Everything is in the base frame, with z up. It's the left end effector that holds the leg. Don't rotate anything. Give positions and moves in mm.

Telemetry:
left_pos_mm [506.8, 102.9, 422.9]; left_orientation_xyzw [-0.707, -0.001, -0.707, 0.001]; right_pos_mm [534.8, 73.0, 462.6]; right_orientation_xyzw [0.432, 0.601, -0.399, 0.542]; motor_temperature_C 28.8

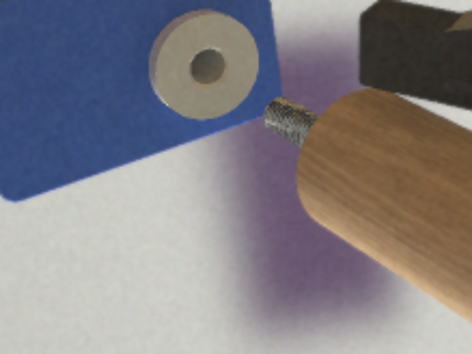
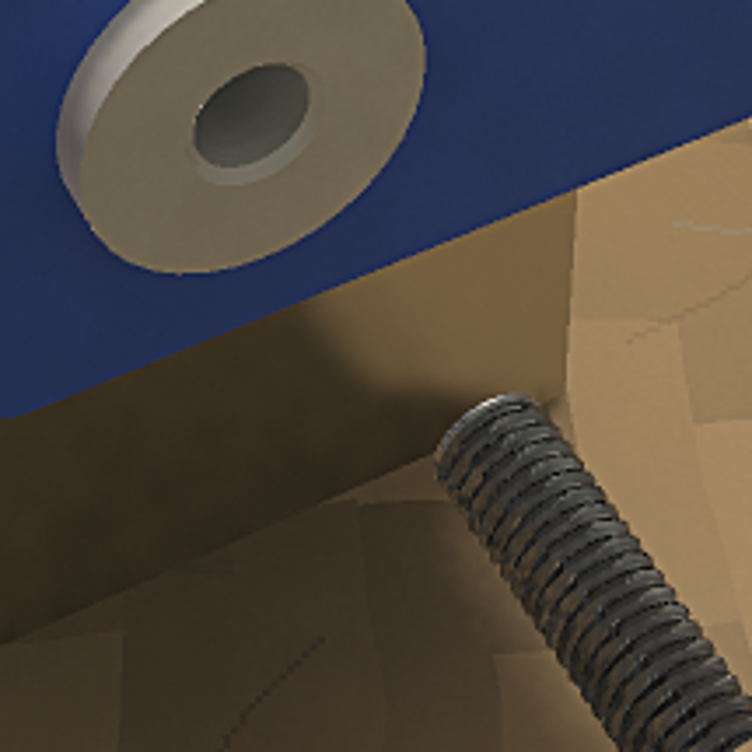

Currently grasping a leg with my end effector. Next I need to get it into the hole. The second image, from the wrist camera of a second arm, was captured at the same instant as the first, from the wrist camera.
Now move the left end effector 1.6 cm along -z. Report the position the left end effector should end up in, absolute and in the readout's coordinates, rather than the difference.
[506.8, 102.9, 406.9]
